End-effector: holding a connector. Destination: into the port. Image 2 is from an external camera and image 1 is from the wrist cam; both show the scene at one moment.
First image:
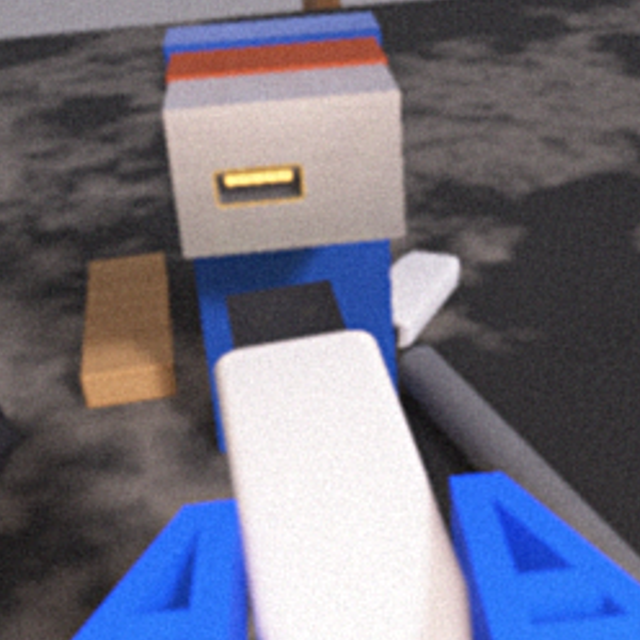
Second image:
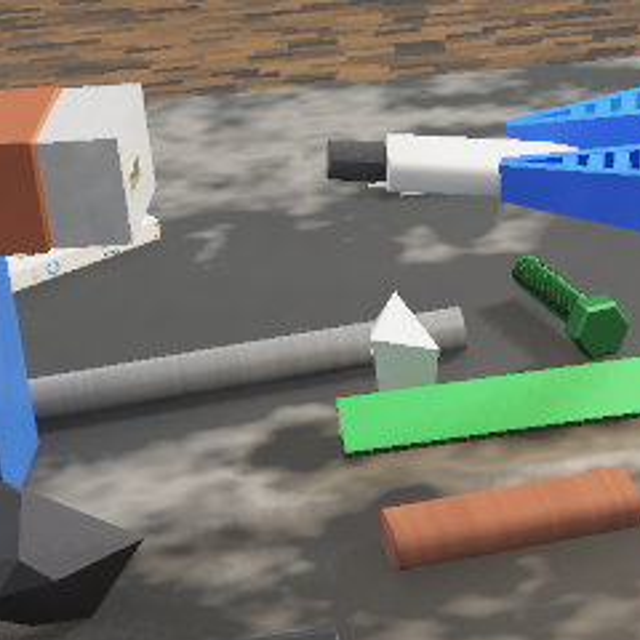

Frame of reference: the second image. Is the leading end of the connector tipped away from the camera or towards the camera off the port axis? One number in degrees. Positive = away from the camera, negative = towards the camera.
-8
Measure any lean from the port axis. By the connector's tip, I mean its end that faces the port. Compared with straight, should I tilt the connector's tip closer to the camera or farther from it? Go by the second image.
Farther from the camera.
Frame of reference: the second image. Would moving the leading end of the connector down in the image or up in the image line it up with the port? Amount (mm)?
Down, 0.5 mm
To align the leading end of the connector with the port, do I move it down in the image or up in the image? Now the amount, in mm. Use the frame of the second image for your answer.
Down, 0.5 mm
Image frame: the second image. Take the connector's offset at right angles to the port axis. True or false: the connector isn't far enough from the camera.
False
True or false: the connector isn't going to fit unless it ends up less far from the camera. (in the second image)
True
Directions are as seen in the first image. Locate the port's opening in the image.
(259, 185)
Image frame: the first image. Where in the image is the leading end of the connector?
(279, 302)
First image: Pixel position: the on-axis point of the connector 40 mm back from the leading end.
(351, 573)
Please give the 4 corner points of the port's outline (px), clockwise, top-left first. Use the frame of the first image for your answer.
(214, 173), (300, 165), (303, 197), (218, 205)
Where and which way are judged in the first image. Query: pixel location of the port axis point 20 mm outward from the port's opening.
(263, 237)
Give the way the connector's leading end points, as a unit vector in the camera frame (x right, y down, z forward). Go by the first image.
[-0.21, -0.57, 0.80]
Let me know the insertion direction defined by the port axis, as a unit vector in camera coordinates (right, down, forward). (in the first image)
[-0.10, -0.45, 0.89]
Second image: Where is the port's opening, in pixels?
(134, 174)
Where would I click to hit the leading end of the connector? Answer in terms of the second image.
(327, 159)
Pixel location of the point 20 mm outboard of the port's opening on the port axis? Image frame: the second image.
(231, 168)
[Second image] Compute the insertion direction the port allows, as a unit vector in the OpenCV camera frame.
[-1.00, 0.06, 0.05]
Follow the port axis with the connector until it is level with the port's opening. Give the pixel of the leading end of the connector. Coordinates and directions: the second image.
(135, 172)
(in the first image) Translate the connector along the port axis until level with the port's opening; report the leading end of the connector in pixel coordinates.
(268, 184)
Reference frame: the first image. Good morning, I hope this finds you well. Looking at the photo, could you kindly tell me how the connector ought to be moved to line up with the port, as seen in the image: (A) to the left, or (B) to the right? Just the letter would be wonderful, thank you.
A
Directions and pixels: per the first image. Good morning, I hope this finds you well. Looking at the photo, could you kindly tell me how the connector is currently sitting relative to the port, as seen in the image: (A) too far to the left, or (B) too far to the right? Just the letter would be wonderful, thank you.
B
